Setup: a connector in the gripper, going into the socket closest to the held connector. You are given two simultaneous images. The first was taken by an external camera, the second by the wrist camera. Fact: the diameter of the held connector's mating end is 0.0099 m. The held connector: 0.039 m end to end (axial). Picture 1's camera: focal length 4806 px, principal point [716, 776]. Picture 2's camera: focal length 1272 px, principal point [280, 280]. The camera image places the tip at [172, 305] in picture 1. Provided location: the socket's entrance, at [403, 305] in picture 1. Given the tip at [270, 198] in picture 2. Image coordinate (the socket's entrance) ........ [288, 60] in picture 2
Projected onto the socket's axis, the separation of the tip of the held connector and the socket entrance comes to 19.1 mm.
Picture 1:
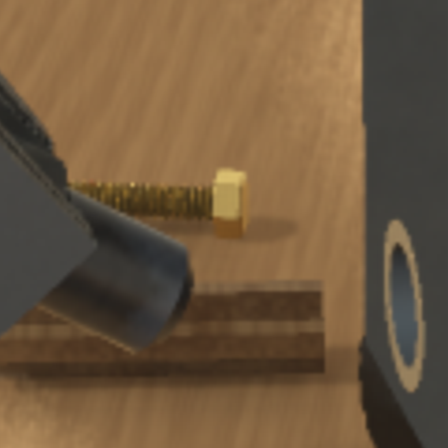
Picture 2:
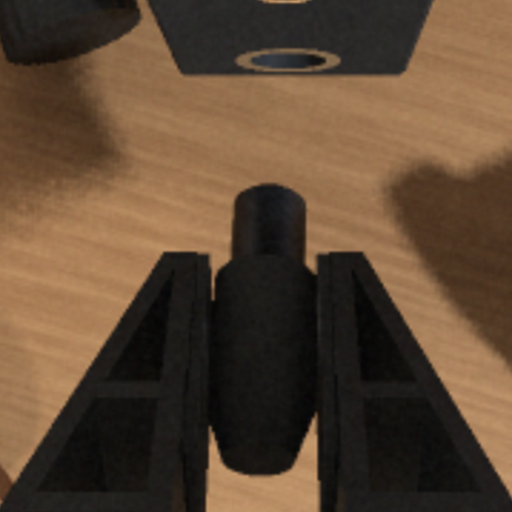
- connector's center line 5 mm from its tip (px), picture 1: [120, 279]
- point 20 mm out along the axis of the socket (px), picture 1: [167, 327]
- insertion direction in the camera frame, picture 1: [0.96, -0.11, 0.26]
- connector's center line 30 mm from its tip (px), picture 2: [261, 392]
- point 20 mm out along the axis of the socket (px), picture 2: [288, 206]
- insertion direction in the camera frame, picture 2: [0.00, -1.00, 0.04]
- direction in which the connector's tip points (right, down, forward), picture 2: [0.03, -0.83, 0.56]
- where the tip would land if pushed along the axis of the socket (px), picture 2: [270, 59]
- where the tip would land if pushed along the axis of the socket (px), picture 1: [397, 284]

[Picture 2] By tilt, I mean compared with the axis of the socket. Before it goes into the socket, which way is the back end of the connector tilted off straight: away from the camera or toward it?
The back end is tilted 32° toward the camera.

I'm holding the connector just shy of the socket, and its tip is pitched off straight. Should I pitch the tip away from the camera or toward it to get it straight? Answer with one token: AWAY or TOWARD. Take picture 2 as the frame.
TOWARD

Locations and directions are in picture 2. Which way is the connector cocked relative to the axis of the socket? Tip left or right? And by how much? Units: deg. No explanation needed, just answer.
right, 2°

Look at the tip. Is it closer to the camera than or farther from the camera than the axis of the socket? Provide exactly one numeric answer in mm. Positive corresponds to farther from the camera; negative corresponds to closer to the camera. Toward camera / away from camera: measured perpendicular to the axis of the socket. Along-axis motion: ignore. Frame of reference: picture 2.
-0.8

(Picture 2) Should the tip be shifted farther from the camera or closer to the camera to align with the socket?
farther

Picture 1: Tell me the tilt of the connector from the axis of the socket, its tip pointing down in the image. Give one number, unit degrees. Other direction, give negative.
29

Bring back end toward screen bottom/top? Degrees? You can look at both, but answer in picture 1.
Toward screen bottom, 29°

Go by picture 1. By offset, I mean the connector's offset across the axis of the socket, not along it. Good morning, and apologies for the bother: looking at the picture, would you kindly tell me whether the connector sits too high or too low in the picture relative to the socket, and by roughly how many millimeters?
Too high, by 1.8 mm

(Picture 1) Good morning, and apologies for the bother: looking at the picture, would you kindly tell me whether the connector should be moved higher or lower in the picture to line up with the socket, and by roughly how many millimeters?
Lower, by 1.8 mm

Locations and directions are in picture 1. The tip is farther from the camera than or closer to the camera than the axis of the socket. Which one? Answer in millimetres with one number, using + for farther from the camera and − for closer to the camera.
1.8

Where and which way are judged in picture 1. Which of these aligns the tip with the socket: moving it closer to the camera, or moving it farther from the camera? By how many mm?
closer, 1.8 mm
